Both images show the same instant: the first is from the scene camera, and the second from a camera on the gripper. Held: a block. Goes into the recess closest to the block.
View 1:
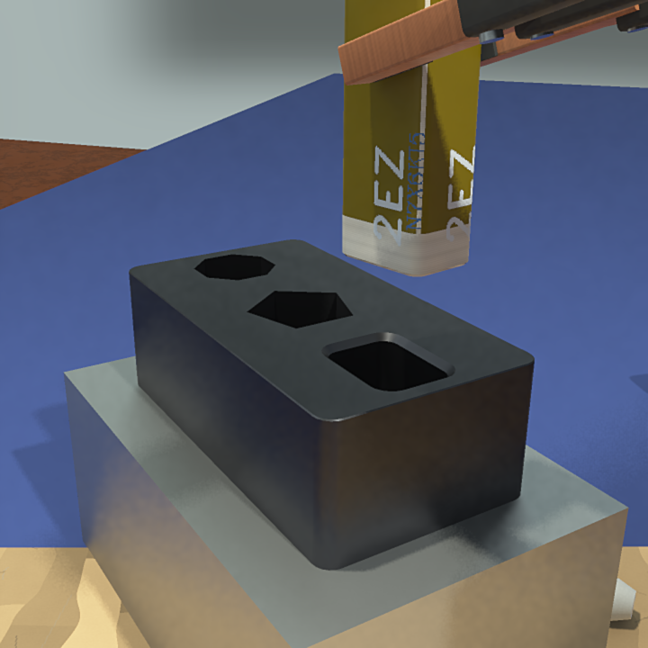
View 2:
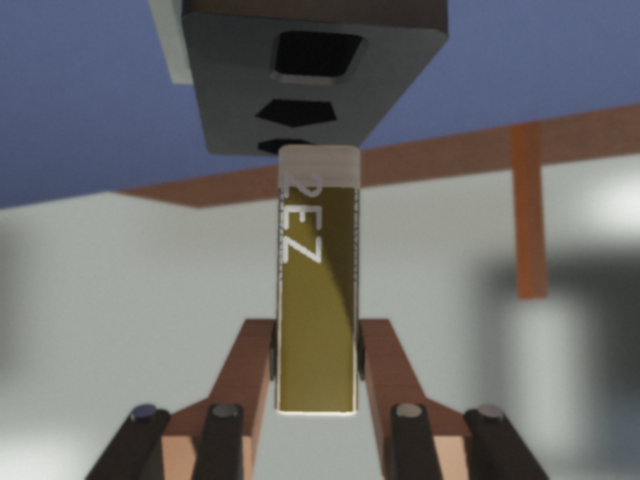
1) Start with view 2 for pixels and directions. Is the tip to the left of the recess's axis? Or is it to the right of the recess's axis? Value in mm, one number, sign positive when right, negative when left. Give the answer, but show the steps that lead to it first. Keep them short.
Tip at [319, 157], recess at [315, 61]
Gap along the axis ≈ 32.0 mm
Pushed straight in, it lands at [318, 52]
Its miss has a component of 3.1 px right
Scale that way ≈ 3.31 px/mm
Offset = 3.1 / 3.31 = 0.9 mm
Answer: 0.9
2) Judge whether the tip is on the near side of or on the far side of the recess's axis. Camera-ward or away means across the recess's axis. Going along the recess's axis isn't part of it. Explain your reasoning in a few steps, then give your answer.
View 2: tip at [319, 157], recess at [315, 61]
View 1: tip at [404, 258], recess at [387, 359]
Let g be the gap along the axis, d the offset away from view 2's camera, and s the offset to the right in view 2
s ≈ 0.9 mm
In view 2 it looks 26.6 mm out along the axis: 0.91 g + 0.42 d = 26.6
In view 1 it looks 3.5 mm across the axis (right is positive): -0.71 d - 0.7 s = 3.5
Solving: g = 31.9 mm, d = -5.8 mm
Answer: Near side
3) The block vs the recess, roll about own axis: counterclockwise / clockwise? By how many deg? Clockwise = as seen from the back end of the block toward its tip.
Counterclockwise, 9 degrees
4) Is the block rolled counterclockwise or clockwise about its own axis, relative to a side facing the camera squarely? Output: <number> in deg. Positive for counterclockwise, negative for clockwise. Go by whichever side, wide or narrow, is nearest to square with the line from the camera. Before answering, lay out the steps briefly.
Across its tip, its midline runs from [284, 157] to [354, 158]
Square to the camera, that would run from [284, 157] to [354, 158]
So it's rolled about 0°
Answer: 0
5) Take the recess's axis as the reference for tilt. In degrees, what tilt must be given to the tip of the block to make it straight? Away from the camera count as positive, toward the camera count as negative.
+2°
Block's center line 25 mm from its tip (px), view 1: [407, 165]
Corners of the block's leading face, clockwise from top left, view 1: [340, 254], [393, 241], [469, 263], [416, 278]
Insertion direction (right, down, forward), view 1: [-0.01, 0.92, 0.38]
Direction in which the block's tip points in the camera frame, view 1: [0.00, 0.94, 0.35]
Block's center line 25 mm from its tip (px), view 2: [318, 243]
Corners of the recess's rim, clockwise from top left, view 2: [281, 32], [366, 38], [343, 83], [273, 79]
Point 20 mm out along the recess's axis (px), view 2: [316, 124]
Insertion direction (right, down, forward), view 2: [-0.01, -0.99, 0.10]
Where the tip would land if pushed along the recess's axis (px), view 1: [399, 367]
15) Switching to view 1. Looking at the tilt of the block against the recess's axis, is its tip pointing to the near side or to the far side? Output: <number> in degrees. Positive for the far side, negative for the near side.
-2
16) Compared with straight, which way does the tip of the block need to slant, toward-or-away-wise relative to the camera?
Away from the camera
